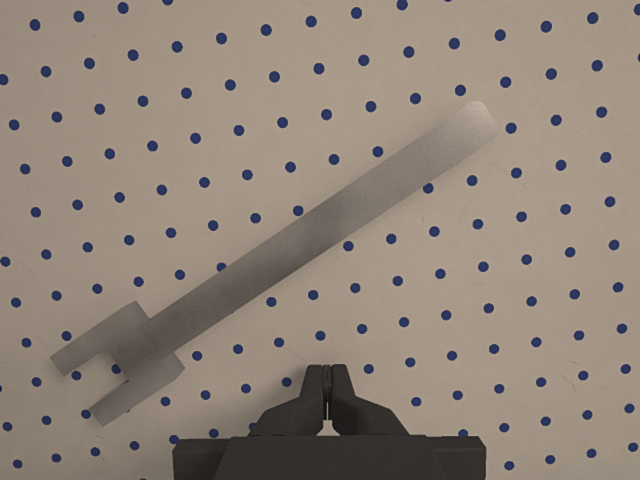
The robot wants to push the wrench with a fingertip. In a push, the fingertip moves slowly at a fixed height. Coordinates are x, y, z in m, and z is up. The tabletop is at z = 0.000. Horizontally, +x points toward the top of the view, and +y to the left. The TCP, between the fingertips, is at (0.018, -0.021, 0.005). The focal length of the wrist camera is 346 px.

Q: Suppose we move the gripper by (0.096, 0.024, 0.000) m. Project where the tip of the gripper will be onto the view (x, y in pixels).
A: (270, 157)

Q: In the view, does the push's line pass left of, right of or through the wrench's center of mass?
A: Right of it

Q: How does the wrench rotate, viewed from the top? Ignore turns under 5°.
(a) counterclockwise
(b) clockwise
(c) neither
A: a

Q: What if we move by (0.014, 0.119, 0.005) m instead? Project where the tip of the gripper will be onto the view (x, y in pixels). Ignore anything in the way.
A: (48, 352)

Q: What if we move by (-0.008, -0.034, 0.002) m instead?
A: (406, 399)
